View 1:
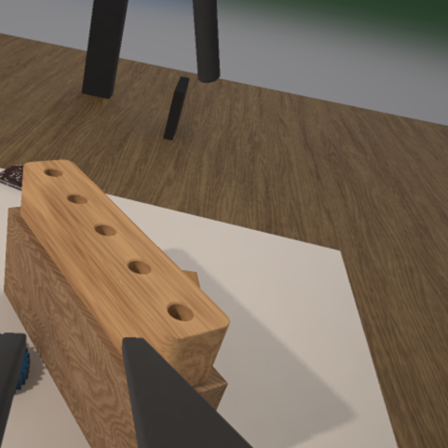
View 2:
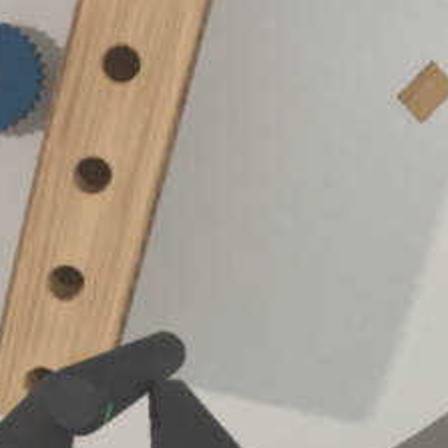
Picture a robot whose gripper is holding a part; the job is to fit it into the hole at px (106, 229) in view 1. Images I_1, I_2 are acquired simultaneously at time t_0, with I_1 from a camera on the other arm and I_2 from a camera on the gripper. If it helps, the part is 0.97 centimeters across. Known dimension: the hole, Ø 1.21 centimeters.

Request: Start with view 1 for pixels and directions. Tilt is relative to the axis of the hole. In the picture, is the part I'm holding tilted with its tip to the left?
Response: No

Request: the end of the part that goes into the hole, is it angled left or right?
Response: right

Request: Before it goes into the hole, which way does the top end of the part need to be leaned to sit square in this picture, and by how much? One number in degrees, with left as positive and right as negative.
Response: -19°

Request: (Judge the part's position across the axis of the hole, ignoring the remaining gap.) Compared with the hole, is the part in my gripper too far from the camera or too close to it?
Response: It's too close to the camera.

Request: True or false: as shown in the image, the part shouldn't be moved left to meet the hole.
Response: False

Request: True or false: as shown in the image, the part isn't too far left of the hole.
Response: True

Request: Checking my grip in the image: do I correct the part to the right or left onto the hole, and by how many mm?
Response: Left, 33.3 mm
